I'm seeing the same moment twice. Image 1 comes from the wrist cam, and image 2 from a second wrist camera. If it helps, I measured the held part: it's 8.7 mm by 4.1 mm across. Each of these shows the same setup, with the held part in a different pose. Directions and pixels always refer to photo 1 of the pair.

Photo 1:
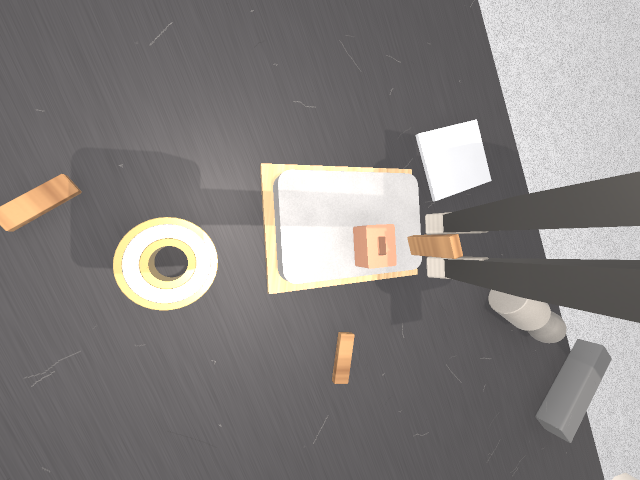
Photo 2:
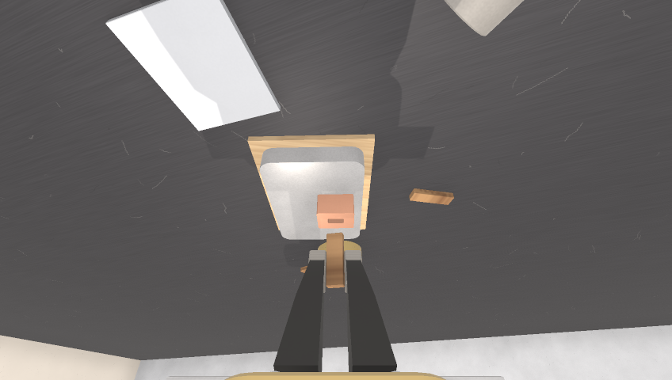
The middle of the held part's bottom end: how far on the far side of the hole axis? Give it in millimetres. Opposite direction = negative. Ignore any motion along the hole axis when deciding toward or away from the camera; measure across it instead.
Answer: 8
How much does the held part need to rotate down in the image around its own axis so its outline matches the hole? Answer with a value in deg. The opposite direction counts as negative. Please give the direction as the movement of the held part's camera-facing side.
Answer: -11

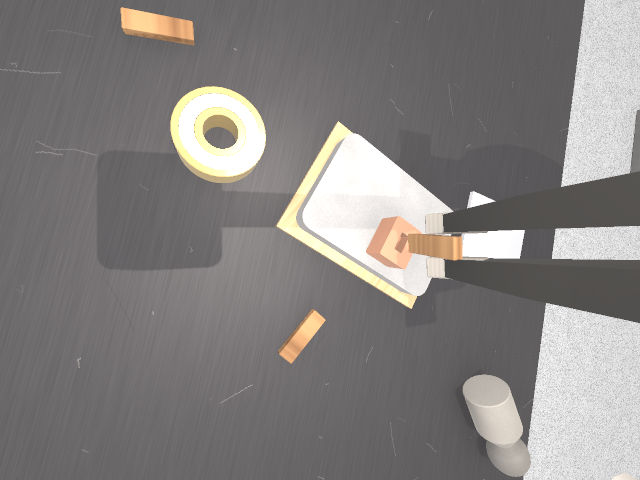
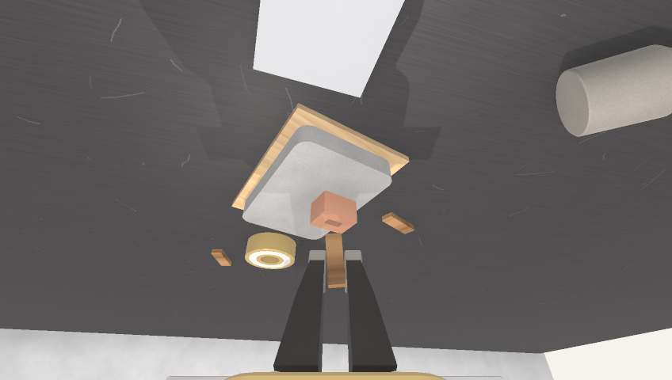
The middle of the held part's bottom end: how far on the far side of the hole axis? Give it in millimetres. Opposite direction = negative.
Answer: 0
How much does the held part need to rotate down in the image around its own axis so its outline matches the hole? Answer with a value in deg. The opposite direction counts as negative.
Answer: -35

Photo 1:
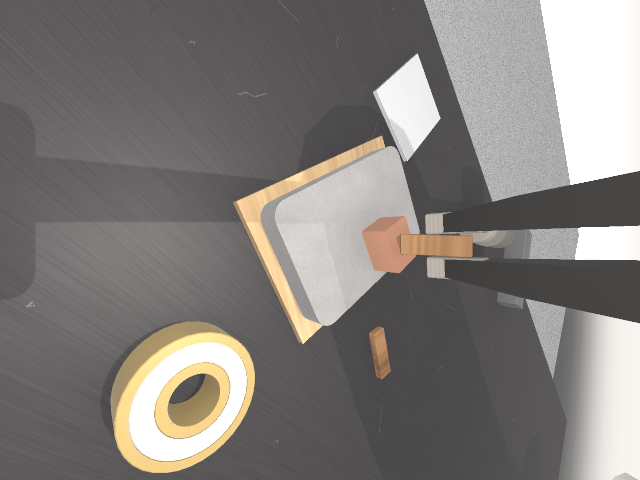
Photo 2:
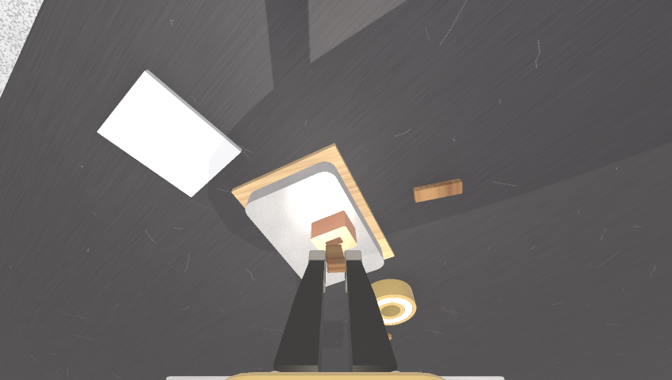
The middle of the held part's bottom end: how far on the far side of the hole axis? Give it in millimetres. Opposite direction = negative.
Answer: -3
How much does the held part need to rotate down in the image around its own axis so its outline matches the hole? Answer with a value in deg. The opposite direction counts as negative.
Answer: 25

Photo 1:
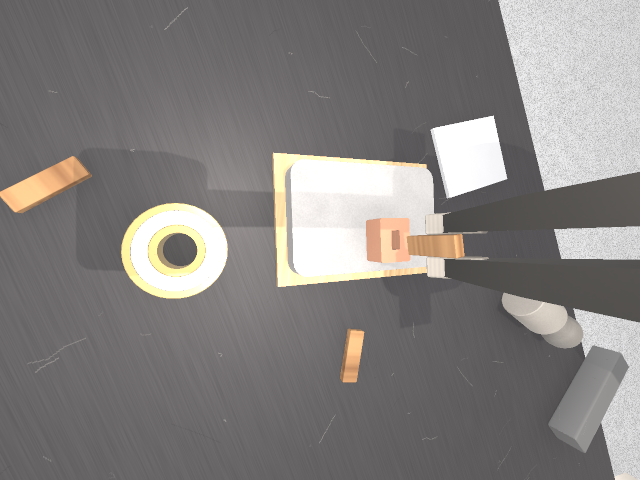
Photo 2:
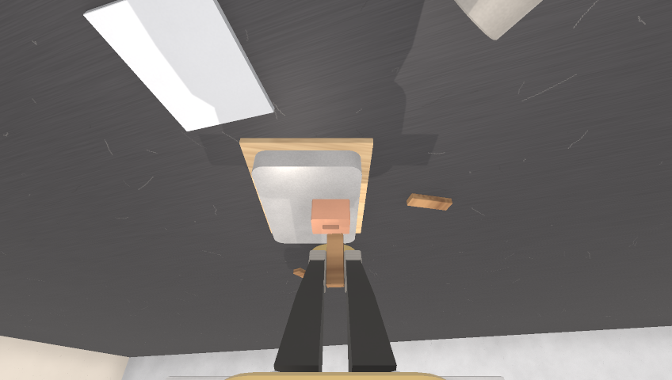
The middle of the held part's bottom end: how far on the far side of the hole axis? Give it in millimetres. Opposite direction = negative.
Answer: 3
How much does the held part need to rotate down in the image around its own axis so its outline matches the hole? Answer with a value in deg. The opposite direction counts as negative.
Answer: -6

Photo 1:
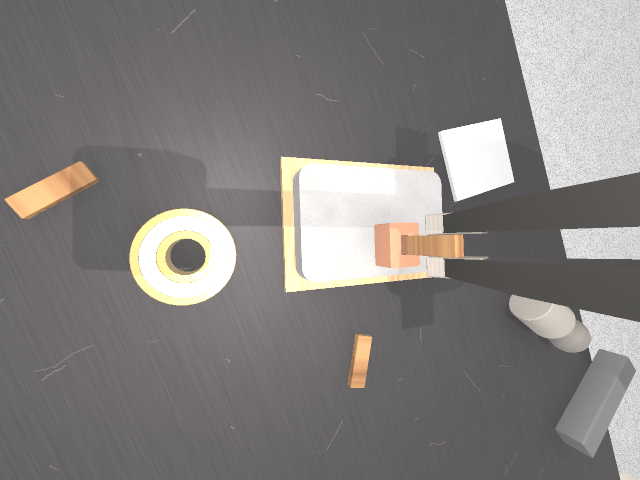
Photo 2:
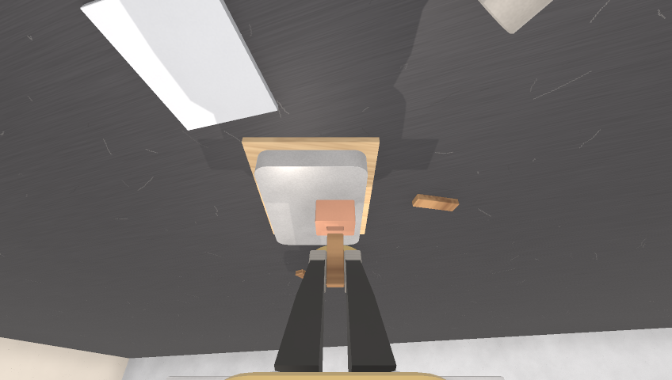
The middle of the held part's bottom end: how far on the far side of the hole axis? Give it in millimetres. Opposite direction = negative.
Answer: 0
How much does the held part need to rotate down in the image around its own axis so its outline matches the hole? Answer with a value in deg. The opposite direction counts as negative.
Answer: 0

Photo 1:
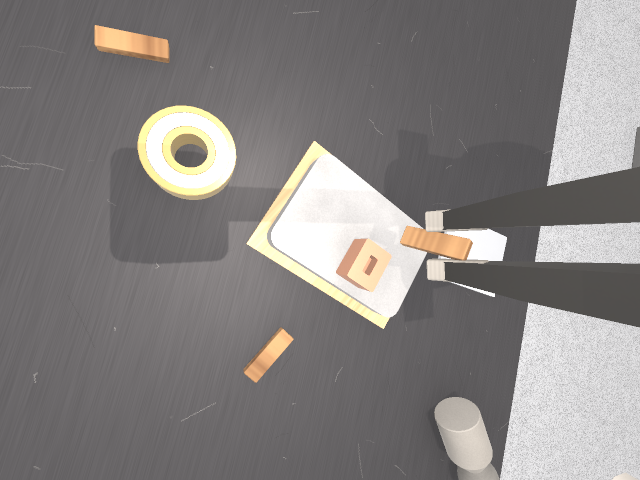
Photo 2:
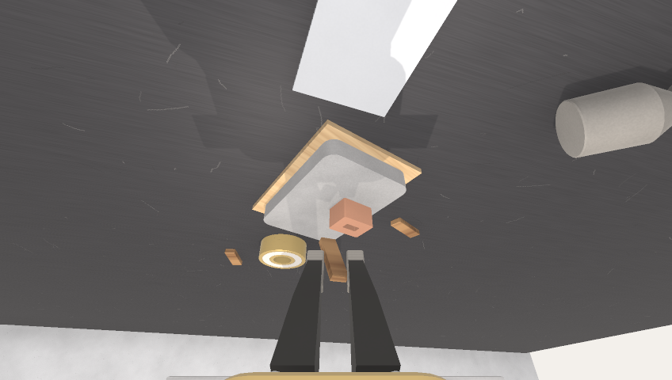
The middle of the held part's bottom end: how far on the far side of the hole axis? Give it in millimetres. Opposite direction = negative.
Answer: 9
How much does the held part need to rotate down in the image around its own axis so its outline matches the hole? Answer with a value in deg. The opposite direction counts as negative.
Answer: -10
